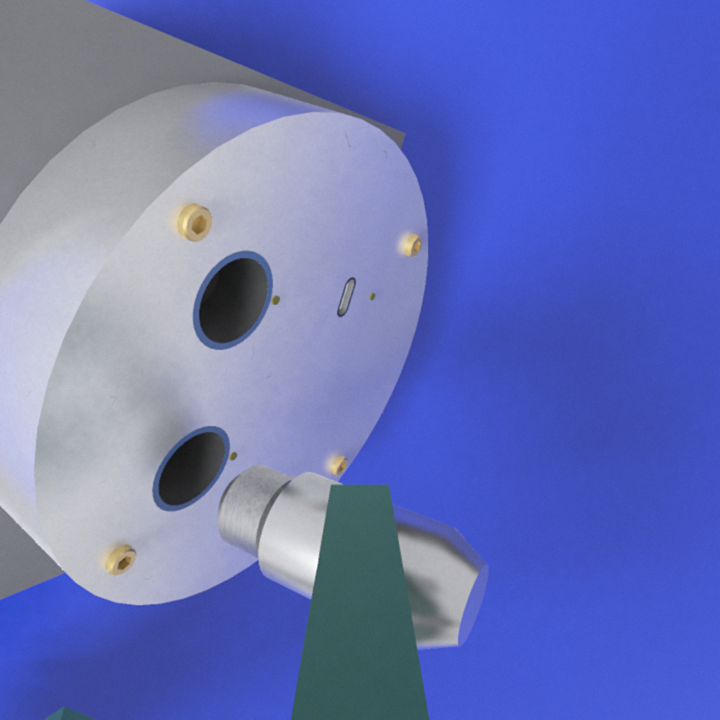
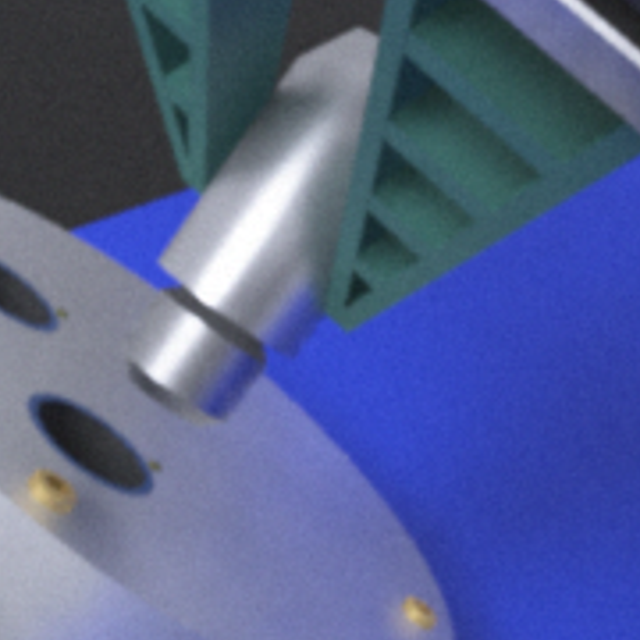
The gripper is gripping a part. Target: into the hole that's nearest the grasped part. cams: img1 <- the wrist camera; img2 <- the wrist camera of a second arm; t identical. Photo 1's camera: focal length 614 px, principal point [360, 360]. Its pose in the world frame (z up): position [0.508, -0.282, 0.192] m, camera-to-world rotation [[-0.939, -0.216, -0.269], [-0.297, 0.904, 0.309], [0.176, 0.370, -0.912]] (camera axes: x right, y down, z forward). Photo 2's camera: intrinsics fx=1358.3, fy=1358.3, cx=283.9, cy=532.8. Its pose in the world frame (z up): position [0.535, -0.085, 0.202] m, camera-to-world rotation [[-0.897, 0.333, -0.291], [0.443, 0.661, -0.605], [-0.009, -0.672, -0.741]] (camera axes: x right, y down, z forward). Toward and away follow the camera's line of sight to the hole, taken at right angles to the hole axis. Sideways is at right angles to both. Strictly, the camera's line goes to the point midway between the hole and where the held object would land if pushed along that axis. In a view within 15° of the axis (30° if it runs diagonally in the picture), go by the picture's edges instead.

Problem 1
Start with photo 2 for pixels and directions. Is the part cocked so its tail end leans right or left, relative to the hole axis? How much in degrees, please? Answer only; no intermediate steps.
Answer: left, 3 deg

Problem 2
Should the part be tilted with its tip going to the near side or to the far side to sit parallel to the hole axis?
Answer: far side

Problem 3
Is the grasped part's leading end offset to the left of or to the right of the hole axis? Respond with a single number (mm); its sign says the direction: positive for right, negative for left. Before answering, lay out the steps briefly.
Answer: Tip at [163, 399], hole at [91, 443]
Gap along the axis ≈ 10.8 mm
Pushed straight in, it lands at [115, 460]
Its miss has a component of 28.7 px right
Scale that way ≈ 7.66 px/mm
Offset = 28.7 / 7.66 = 3.7 mm
Answer: 3.7

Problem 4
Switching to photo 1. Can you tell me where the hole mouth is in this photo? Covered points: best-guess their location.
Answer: [193, 468]

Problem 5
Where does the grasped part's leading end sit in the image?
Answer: [237, 500]

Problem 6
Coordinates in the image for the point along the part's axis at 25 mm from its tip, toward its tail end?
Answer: [341, 546]

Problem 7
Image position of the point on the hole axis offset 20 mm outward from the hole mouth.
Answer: [261, 520]

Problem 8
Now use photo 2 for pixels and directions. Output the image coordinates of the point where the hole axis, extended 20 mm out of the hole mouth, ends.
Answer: [182, 327]

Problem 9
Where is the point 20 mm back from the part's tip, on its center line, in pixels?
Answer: [253, 272]

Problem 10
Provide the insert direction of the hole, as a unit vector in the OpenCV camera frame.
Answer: [-0.62, 0.71, 0.32]

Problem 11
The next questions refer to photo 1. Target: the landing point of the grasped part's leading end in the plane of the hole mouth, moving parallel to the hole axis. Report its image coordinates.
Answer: [202, 473]
